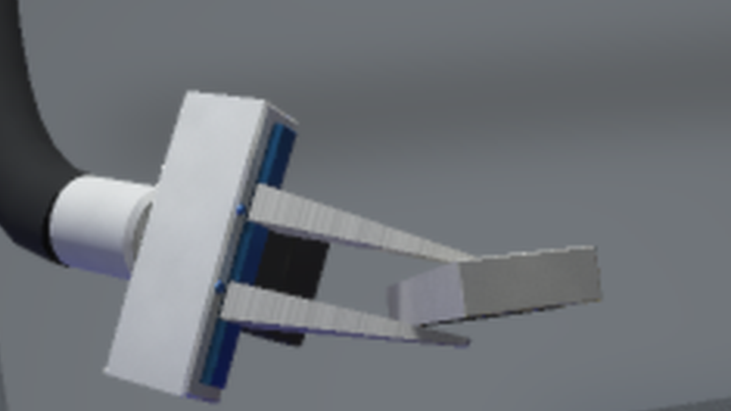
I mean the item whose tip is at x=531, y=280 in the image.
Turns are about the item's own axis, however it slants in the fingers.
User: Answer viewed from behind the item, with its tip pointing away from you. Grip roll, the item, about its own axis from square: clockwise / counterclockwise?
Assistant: Clockwise
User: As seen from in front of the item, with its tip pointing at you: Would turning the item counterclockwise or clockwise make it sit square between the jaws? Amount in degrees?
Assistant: 23° clockwise
